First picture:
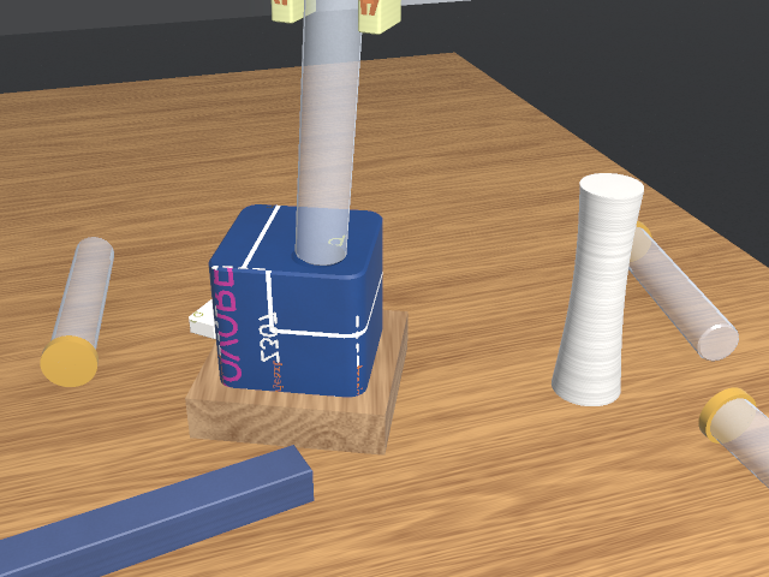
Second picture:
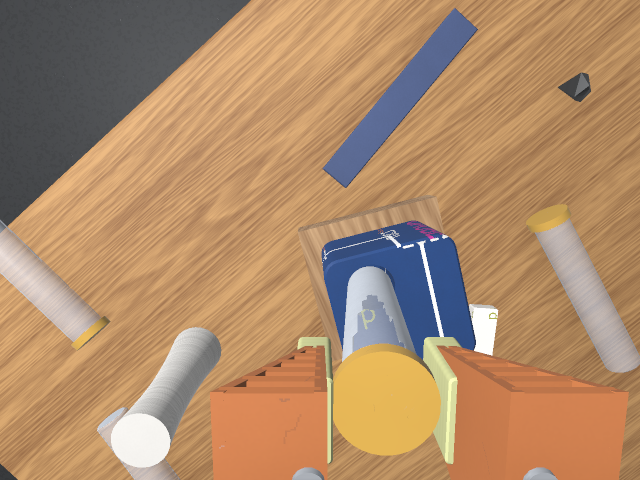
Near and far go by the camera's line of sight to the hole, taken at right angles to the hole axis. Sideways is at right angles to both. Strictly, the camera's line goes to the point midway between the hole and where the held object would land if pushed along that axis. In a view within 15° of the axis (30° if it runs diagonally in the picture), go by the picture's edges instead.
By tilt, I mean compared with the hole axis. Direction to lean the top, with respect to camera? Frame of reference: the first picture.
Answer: Away from the camera.
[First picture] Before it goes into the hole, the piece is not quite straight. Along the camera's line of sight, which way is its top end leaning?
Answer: Toward the camera
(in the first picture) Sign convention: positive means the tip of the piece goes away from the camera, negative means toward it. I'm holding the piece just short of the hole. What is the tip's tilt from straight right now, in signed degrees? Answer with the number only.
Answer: 4
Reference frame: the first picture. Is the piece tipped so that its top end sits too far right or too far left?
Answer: right
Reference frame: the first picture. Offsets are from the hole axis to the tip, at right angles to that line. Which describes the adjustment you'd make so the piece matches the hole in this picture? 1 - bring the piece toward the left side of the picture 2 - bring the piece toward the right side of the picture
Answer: 1
